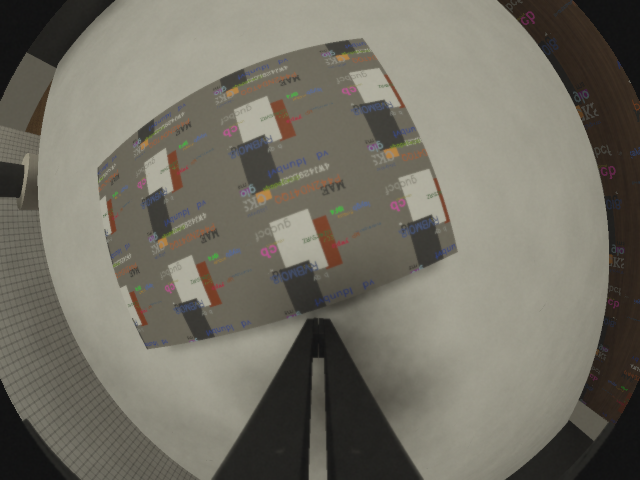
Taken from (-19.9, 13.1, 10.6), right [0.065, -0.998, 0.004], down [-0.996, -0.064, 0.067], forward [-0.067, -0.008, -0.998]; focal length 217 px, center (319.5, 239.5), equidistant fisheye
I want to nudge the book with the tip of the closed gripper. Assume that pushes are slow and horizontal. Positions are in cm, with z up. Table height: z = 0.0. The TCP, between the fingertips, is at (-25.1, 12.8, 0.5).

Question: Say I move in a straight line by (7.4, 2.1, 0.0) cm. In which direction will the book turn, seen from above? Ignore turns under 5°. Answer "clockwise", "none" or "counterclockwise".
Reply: counterclockwise

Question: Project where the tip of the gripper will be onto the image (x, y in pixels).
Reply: (283, 178)

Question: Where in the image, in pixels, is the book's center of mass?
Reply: (232, 193)
